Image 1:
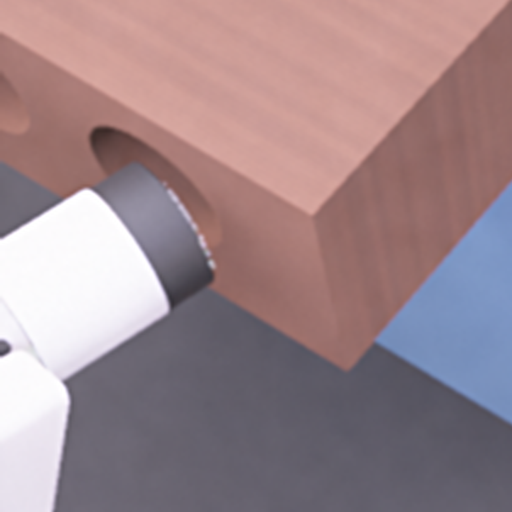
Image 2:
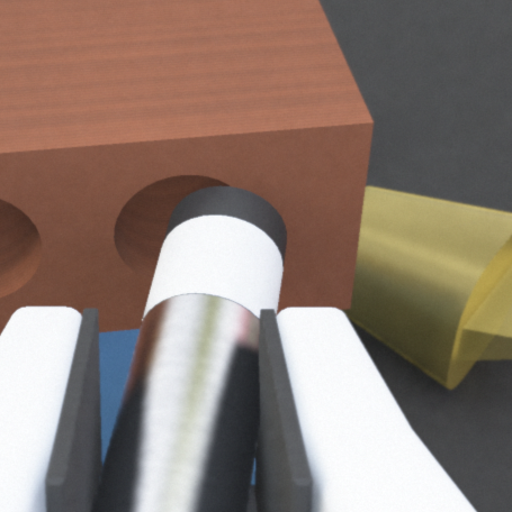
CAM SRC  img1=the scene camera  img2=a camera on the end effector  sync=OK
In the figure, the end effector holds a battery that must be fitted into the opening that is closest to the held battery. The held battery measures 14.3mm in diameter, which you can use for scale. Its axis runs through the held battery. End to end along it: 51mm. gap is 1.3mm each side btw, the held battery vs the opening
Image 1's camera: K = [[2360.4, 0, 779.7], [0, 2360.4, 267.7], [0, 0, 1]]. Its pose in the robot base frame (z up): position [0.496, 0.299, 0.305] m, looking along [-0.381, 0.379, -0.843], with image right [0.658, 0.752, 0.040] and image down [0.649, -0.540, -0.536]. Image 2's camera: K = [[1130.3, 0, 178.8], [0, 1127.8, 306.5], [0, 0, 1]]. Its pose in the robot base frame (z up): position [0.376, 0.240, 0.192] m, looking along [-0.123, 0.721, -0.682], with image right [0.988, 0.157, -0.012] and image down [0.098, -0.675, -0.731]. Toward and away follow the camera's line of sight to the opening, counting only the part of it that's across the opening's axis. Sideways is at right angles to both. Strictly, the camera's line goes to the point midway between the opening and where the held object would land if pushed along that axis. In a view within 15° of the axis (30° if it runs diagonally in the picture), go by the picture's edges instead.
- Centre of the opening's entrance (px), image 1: (155, 187)
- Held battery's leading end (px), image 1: (176, 220)
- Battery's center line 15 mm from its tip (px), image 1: (45, 302)
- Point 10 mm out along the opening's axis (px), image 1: (88, 256)
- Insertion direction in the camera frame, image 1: [0.54, -0.70, 0.47]
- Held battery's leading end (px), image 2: (228, 231)
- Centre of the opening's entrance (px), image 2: (183, 231)
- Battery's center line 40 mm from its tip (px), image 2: (172, 499)
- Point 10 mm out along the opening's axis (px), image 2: (194, 285)
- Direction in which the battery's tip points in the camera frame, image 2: [0.16, -0.68, 0.72]
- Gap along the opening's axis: 2.5 mm
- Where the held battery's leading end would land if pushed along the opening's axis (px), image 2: (224, 219)
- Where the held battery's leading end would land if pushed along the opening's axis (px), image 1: (192, 203)
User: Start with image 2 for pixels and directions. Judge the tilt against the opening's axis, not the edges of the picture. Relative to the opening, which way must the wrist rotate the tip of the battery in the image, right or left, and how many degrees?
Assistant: Left, 16.3 degrees
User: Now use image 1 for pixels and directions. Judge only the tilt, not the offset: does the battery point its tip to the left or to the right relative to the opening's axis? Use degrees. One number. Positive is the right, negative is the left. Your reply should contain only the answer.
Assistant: +14.0
